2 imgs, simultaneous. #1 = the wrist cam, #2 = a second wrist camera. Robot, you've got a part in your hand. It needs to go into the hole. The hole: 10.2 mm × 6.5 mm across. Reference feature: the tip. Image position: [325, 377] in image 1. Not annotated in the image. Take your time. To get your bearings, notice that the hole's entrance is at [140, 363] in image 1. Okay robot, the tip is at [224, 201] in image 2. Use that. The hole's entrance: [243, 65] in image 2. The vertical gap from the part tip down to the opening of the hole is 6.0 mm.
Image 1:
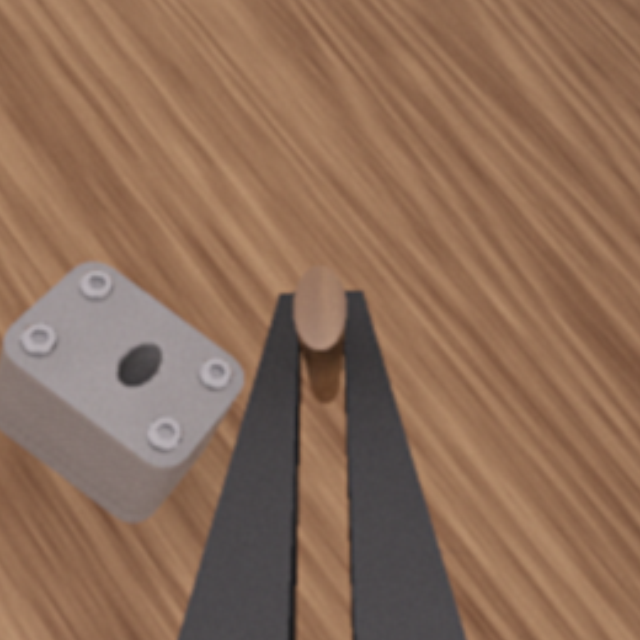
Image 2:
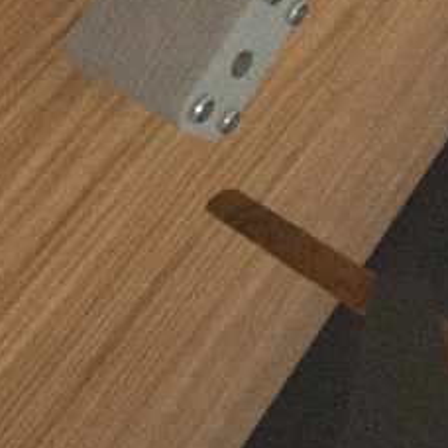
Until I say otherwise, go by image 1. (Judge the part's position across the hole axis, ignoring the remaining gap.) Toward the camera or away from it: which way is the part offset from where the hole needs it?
Away

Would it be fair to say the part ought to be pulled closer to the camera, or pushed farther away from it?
pulled

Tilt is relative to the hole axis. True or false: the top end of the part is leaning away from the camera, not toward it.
False

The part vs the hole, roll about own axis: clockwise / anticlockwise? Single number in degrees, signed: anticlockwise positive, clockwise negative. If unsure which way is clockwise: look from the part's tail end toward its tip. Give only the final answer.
37

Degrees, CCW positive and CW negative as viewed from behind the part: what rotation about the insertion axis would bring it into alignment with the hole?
-37°
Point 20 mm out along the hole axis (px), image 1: [165, 307]
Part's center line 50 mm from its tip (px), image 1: [322, 344]
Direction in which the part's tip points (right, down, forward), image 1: [-0.09, 0.29, 0.95]
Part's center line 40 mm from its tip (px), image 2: [342, 277]
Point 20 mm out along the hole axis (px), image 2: [325, 114]
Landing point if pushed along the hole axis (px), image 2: [202, 188]
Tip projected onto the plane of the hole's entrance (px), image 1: [314, 392]

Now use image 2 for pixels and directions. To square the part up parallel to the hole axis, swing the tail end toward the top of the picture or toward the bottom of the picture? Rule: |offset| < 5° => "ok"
ok
